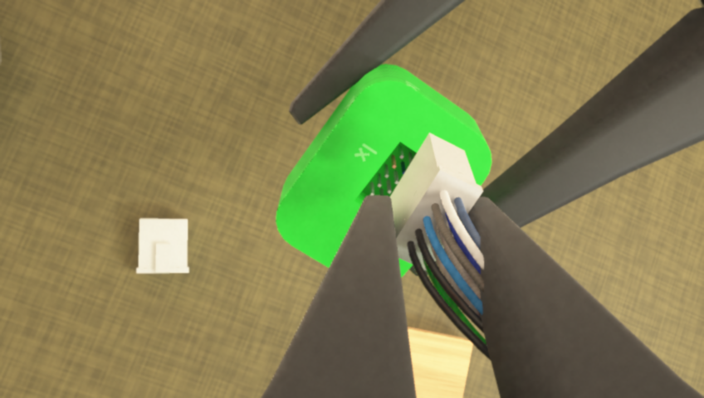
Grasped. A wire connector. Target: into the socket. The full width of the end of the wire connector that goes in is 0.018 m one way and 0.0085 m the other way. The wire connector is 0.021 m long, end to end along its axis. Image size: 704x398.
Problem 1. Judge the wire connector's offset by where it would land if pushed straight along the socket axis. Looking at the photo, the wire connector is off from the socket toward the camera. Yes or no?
Yes
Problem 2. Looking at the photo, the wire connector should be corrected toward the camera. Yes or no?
No
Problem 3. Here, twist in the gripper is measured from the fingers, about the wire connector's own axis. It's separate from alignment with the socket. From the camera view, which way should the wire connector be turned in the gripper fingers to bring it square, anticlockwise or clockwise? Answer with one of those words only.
anticlockwise
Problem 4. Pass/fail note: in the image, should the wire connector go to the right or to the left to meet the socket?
To the left
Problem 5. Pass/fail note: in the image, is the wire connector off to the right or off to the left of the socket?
Off to the right
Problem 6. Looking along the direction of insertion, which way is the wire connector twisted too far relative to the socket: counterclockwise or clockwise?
counterclockwise
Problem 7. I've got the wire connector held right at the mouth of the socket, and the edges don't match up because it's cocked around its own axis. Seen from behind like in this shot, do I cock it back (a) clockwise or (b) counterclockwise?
a
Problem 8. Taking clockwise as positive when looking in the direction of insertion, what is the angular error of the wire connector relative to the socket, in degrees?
-7°
